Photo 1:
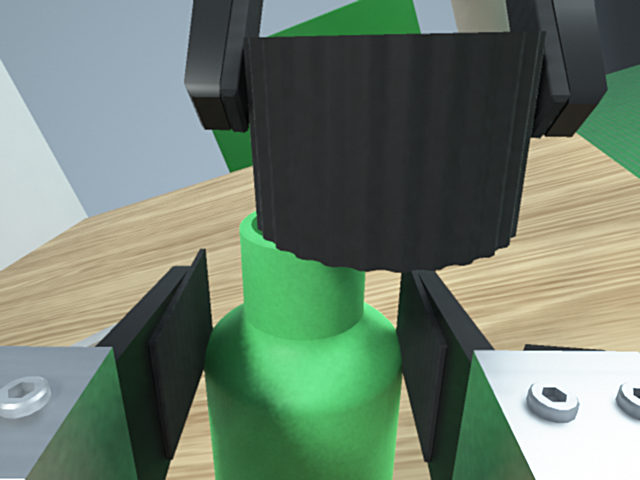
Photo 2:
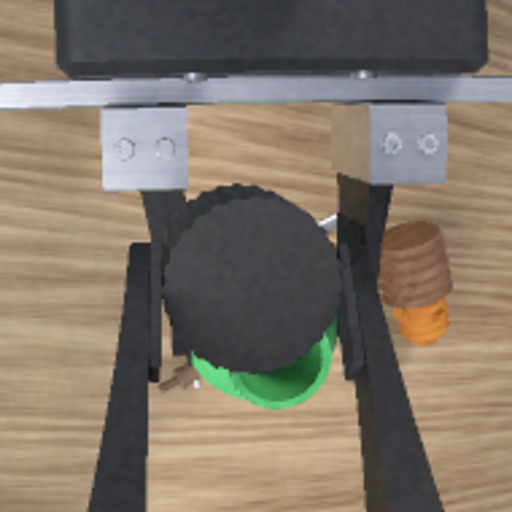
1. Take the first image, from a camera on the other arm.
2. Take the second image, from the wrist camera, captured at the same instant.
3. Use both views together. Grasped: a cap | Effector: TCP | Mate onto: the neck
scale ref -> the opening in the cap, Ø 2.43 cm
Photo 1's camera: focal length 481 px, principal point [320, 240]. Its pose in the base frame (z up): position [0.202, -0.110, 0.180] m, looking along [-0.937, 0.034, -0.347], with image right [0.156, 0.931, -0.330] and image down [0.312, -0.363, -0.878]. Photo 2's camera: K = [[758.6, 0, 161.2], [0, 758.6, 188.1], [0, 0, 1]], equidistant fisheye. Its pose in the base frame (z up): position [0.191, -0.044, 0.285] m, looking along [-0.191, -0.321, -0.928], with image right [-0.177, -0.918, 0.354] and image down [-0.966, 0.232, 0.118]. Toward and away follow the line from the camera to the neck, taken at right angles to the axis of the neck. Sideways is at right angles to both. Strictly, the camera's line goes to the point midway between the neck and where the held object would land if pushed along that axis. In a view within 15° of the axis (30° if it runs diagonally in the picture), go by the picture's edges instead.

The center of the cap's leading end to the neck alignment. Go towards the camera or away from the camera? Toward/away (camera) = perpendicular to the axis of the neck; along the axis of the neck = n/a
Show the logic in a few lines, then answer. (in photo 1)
Photo 1: leading end at [382, 216], neck at [304, 222]
Photo 2: leading end at [236, 262], neck at [280, 361]
Let g be the gap along the axis, d the offset away from photo 1's camera, and s the offset to the right in photo 1
s ≈ 11.2 mm
In photo 1 it looks 0.7 mm out along the axis: 0.93 g + 0.36 d - 0.03 s = 0.7
In photo 2 it looks -20.4 mm out along the axis: 0.37 g + 0.82 d - 0.44 s = -20.4
Solving: g = 10.2 mm, d = -23.5 mm
Final answer: Away
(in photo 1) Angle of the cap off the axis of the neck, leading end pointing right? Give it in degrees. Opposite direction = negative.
+2
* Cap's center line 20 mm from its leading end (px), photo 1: [388, 36]
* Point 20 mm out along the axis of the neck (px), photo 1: [303, 104]
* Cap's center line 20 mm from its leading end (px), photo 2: [254, 287]
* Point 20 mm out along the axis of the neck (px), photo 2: [297, 396]
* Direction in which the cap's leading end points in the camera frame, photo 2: [-0.05, -0.11, 0.99]
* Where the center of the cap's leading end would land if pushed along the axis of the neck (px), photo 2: [231, 252]
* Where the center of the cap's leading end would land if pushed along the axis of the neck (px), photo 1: [377, 289]
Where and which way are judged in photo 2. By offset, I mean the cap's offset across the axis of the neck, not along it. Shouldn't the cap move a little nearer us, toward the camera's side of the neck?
No
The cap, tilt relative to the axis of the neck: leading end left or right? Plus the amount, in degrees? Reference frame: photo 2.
Left, 1 deg
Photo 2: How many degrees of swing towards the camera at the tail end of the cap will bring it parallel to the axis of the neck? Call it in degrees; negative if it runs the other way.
+1
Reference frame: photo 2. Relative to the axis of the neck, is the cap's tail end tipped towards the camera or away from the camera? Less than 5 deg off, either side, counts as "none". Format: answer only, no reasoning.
none
